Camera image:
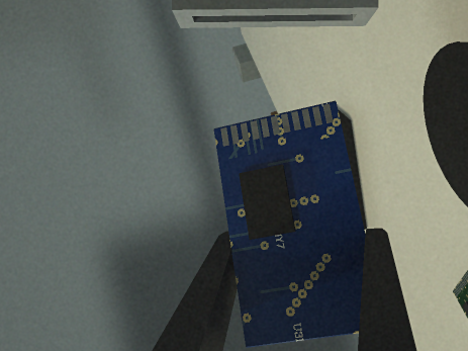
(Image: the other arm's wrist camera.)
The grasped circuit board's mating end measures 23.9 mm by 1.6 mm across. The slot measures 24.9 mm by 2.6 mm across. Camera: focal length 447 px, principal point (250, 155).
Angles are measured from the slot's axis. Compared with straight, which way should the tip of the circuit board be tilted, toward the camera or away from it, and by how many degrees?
Toward the camera, 10°

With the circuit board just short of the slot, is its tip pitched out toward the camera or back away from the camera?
Back away from the camera

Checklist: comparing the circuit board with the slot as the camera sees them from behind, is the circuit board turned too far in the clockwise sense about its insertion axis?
No

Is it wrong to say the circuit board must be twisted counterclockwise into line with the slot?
Yes

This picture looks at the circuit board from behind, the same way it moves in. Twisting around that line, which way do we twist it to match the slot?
Clockwise.

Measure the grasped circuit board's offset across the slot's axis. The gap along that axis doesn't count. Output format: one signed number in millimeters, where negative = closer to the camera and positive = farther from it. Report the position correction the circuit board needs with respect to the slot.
-17

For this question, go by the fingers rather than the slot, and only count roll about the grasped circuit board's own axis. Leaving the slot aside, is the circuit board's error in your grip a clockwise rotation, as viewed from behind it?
Yes

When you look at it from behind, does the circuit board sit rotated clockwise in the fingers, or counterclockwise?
clockwise

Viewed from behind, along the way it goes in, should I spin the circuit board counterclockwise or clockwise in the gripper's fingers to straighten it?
counterclockwise

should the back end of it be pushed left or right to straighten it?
left
